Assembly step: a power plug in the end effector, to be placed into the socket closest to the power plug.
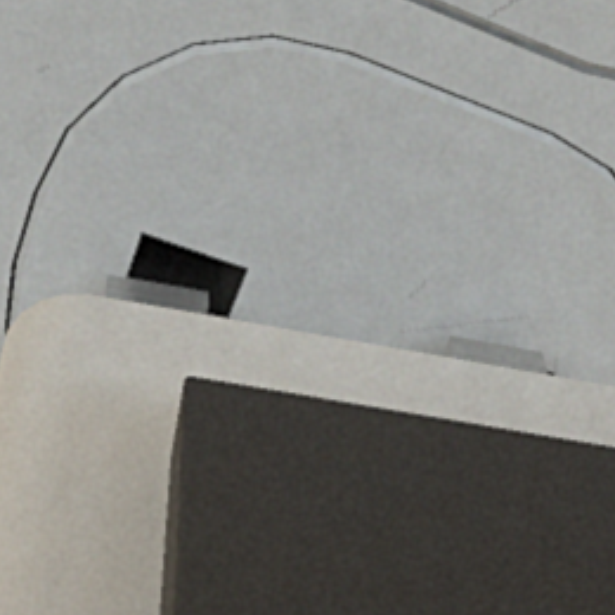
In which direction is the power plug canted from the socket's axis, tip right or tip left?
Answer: Right
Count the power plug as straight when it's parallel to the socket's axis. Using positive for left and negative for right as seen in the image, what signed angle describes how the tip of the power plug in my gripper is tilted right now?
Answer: -3°
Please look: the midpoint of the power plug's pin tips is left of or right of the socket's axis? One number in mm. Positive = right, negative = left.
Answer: -1
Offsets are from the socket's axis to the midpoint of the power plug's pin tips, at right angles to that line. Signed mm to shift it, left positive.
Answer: -1 mm
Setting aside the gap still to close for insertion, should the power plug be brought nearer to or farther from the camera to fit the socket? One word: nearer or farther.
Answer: farther
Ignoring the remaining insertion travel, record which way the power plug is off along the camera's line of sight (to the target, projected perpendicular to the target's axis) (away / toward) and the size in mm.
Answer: Toward, 1 mm
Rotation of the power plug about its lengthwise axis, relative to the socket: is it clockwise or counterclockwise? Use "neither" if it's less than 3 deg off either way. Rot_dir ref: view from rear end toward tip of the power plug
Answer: Counterclockwise
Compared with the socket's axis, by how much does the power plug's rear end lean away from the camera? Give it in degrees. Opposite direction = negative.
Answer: +1
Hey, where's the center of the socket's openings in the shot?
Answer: [343, 336]
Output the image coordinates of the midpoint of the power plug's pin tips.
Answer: [324, 337]
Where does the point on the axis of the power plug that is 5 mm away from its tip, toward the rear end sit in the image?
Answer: [326, 379]
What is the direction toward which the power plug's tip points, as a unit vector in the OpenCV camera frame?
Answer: [-0.05, -0.69, 0.72]
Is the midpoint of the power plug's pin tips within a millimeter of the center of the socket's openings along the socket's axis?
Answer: Yes
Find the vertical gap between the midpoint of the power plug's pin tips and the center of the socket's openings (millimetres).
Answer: 1
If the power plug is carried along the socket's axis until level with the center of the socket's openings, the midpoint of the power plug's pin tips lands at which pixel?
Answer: [323, 331]
